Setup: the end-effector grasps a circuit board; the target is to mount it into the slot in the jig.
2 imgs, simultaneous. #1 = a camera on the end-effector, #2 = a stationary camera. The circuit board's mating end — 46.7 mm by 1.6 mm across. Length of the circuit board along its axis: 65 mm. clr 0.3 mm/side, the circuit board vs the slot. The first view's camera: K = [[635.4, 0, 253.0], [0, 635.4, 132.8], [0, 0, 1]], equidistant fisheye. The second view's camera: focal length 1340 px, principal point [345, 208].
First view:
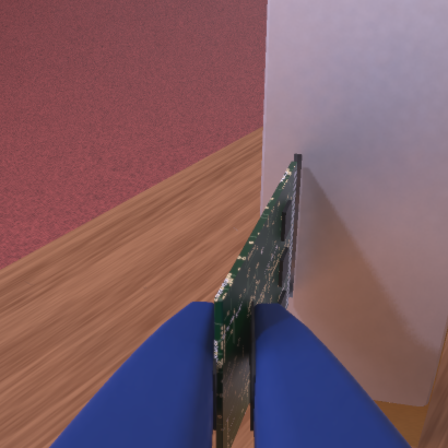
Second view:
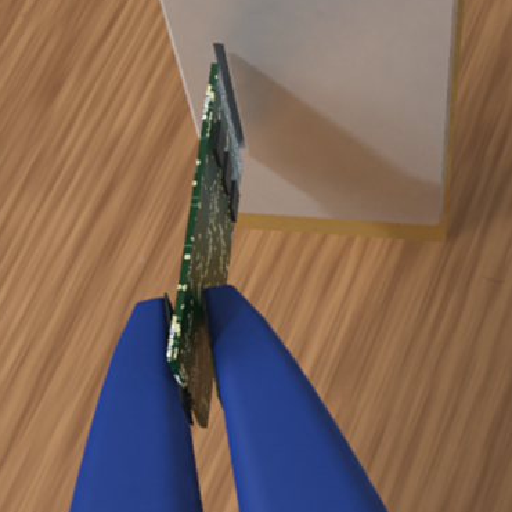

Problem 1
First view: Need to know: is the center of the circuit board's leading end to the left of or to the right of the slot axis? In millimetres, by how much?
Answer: 0.0 mm
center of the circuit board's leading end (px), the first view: [290, 237]
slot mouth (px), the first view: [293, 230]
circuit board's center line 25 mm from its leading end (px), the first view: [268, 285]
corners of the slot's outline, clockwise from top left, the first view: [294, 153], [302, 154], [292, 297], [285, 296]
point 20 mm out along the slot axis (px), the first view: [277, 266]
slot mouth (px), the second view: [230, 99]
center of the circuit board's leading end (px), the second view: [228, 116]
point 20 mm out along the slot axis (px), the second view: [219, 179]
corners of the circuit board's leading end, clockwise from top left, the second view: [211, 63], [219, 63], [242, 163], [235, 163]
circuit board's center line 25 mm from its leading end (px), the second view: [213, 218]
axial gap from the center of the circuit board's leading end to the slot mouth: 4.4 mm
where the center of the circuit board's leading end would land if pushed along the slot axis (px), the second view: [230, 99]
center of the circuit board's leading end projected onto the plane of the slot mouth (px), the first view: [293, 230]
